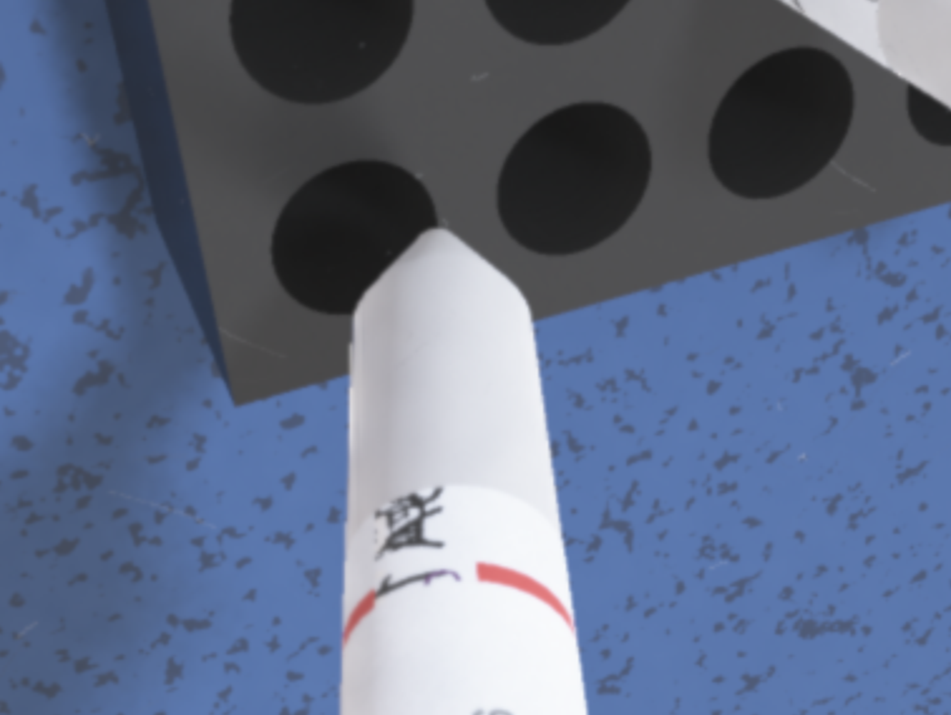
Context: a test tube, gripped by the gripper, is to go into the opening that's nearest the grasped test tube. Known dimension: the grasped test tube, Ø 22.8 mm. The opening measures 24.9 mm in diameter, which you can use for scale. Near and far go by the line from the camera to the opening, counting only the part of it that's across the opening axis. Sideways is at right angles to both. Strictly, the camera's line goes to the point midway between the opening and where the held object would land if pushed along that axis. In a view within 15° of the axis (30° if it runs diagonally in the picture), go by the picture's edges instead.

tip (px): x=437, y=246
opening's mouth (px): x=355, y=239
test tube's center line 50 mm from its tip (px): x=450, y=488
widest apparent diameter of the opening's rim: 174 px
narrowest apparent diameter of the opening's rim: 146 px
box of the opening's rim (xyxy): [270, 160, 437, 314]
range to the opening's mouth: 21.4 cm
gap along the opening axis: 10 mm
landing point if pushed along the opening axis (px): x=412, y=213
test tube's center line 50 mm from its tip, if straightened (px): x=591, y=455
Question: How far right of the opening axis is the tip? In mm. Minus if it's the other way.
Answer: 9
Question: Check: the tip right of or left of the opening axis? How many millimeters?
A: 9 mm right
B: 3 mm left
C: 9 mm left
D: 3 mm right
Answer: A
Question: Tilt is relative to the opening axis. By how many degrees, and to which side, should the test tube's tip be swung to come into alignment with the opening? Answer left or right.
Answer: 17 degrees, left
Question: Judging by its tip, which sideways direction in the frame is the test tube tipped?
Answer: Right
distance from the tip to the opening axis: 9 mm
